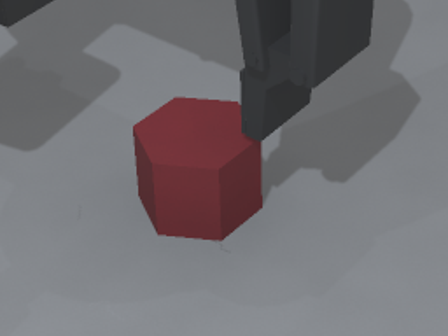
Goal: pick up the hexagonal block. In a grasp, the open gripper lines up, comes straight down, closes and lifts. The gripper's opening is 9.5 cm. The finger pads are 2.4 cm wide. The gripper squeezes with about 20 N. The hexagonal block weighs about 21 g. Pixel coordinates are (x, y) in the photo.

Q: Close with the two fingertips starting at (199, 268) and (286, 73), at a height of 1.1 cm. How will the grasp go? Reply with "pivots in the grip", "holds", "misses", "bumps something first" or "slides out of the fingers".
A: holds
